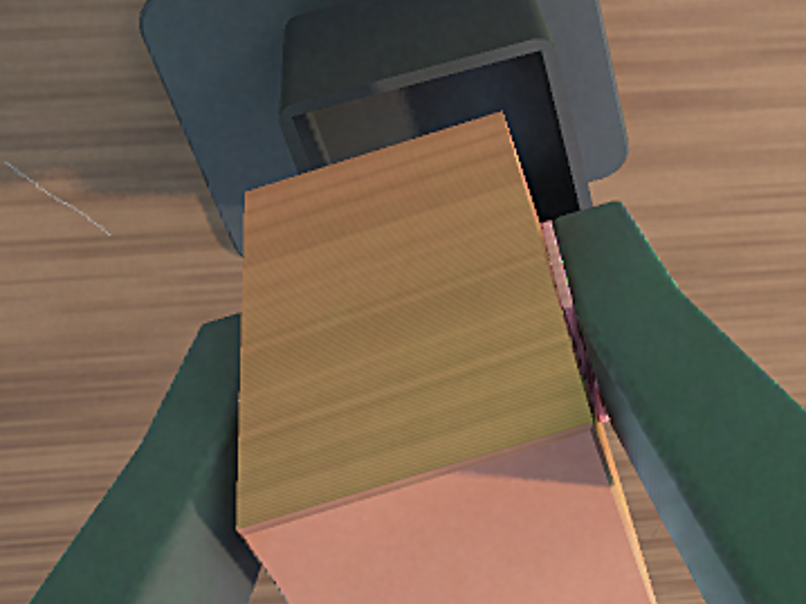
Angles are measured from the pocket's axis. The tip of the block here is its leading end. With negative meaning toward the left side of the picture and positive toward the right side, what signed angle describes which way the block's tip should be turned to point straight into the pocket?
+2°
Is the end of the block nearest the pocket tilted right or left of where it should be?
left
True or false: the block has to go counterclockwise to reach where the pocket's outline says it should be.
False.
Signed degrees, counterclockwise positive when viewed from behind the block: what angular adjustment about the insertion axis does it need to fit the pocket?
-3
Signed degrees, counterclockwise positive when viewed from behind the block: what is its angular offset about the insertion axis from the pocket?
+3
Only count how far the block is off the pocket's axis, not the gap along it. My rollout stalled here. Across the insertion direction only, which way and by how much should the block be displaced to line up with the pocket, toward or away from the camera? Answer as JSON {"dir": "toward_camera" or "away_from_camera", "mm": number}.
{"dir": "toward_camera", "mm": 1.4}
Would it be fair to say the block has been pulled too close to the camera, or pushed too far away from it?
pushed
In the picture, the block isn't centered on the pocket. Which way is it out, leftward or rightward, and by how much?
Leftward, 6.4 mm
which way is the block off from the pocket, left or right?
left
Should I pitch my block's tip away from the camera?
Yes.
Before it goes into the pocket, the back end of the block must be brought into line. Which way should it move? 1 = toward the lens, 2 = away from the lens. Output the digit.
1
